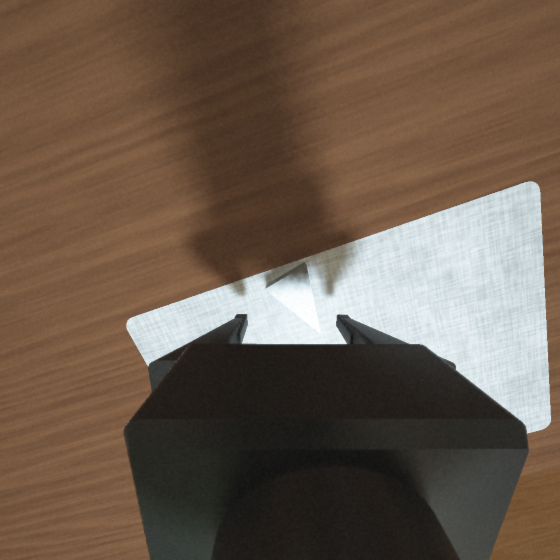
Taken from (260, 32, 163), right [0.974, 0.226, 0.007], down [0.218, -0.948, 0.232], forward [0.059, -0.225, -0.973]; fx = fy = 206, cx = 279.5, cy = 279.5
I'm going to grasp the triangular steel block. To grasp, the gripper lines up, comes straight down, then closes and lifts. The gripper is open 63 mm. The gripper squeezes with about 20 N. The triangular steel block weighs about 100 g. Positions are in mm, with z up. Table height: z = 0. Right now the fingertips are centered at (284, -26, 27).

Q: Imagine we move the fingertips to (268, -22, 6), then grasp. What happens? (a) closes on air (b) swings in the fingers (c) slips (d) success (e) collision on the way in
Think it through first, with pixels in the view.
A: Open fingertips: (232, 300) and (311, 301)
Their height above the table: 6 mm
Way in: a finger hits the triangular steel block at (313, 299).
Answer: e
